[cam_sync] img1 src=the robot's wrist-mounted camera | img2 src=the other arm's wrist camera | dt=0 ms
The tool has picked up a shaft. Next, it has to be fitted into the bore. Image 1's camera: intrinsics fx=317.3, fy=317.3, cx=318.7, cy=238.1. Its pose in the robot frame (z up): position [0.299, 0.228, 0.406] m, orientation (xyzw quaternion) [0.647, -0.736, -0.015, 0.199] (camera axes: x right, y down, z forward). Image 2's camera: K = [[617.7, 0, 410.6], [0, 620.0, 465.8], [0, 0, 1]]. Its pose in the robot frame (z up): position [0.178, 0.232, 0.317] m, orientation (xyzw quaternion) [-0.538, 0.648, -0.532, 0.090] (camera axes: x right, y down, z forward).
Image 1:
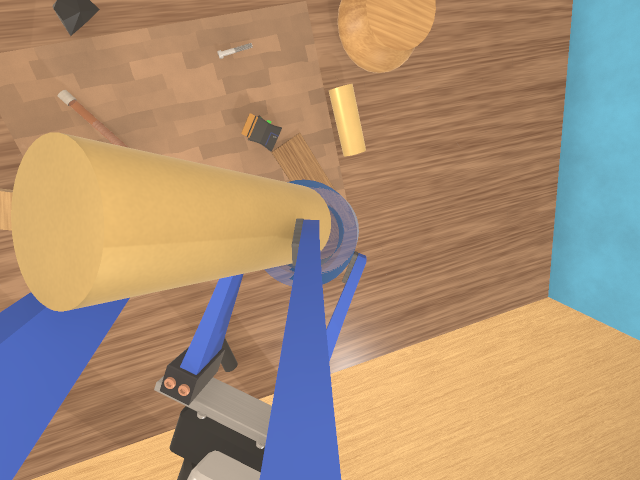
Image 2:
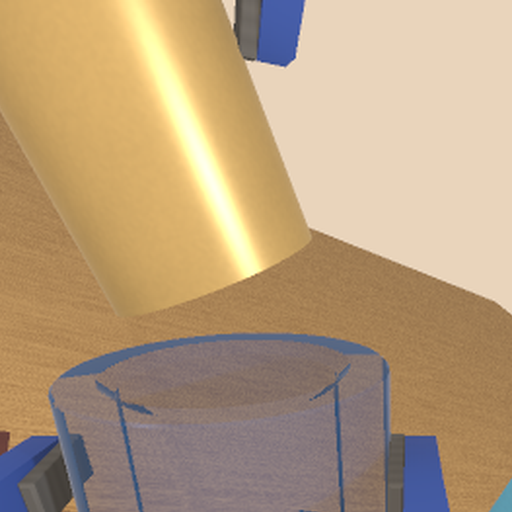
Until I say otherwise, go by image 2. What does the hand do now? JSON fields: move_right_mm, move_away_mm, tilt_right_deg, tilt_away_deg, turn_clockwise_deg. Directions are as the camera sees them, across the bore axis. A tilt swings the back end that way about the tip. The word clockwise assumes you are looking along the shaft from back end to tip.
{"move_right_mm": 0.2, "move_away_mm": -4.9, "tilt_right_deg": 19, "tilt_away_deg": 1, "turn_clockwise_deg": 0}

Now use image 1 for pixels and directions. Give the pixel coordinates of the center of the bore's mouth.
[302, 234]

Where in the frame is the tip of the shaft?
[296, 223]

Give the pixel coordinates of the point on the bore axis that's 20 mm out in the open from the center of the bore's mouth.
[291, 237]

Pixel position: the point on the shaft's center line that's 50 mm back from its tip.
[192, 223]

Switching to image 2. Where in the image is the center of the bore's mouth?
[229, 368]

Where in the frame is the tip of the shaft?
[215, 273]

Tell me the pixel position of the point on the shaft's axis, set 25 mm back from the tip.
[122, 75]

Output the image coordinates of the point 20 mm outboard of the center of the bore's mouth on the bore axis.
[210, 218]

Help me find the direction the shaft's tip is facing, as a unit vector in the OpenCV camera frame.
[0.30, 0.82, 0.49]

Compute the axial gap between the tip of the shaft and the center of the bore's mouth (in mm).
13 mm

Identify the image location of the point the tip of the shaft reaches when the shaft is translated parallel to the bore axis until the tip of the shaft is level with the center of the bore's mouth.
[226, 359]

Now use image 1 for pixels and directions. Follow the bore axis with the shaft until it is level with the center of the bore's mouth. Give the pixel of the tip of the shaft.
[302, 223]
